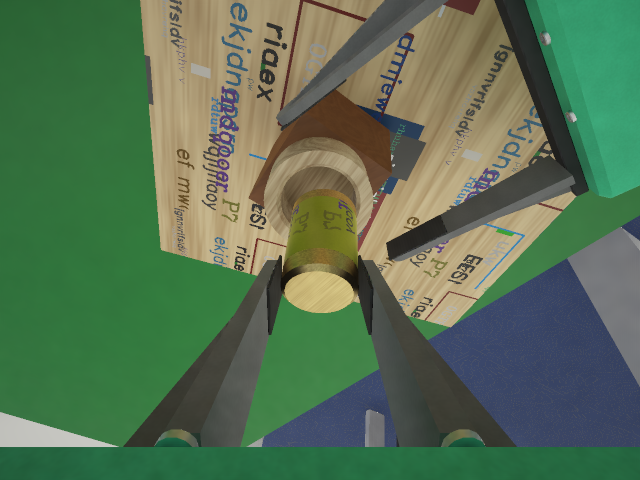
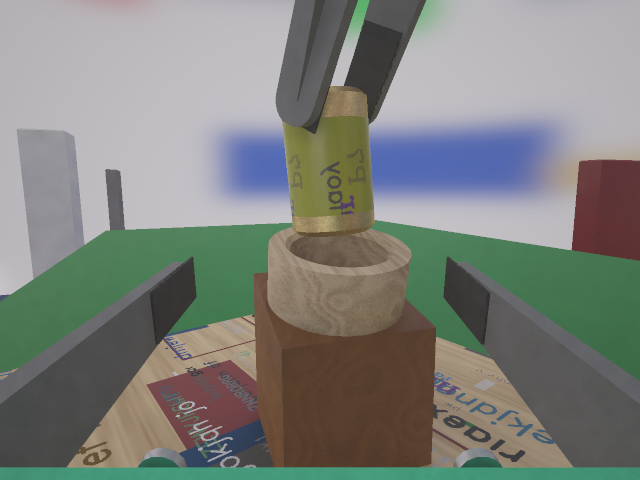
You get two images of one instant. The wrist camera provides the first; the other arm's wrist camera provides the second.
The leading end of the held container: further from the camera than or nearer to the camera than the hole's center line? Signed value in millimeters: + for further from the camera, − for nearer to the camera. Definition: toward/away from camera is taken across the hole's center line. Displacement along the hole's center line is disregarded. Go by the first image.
1

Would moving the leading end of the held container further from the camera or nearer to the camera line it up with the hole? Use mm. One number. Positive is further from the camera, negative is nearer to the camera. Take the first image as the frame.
-1

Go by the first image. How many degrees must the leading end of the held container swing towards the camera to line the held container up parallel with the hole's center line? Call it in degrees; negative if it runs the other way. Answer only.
-13

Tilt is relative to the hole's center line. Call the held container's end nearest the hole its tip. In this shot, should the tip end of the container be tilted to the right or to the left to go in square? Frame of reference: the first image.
It should be tilted to the left.
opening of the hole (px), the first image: (318, 204)
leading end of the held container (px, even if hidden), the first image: (324, 211)
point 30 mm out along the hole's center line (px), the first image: (318, 235)
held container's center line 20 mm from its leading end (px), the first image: (322, 241)
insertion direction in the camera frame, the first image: [0.00, -0.53, 0.85]
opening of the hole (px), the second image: (339, 245)
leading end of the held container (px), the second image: (334, 230)
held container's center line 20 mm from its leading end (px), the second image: (329, 176)
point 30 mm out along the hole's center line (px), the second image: (346, 166)
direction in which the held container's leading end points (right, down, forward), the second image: [0.09, 0.98, 0.16]
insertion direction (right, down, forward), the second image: [-0.06, 0.94, 0.34]
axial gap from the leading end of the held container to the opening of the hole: 6 mm
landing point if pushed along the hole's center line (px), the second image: (333, 246)
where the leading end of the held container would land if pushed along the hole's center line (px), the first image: (324, 206)
